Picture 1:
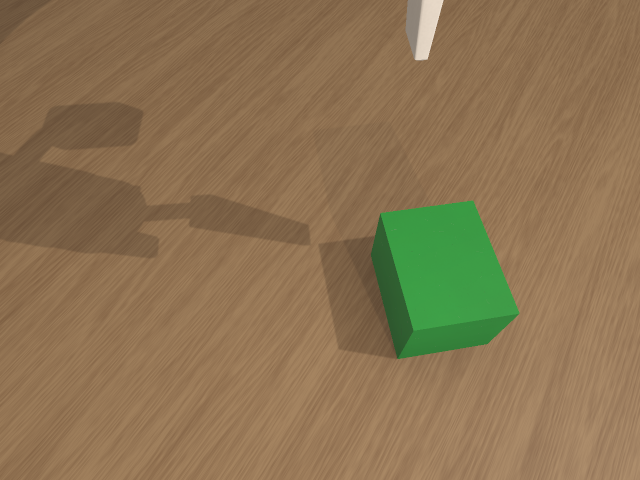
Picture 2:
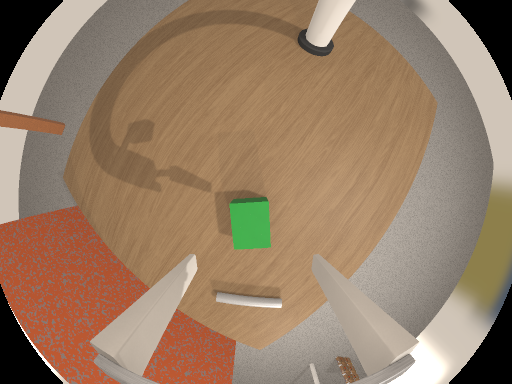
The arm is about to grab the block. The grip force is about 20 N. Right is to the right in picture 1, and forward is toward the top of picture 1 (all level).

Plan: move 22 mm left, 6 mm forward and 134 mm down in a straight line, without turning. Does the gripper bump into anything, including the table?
No
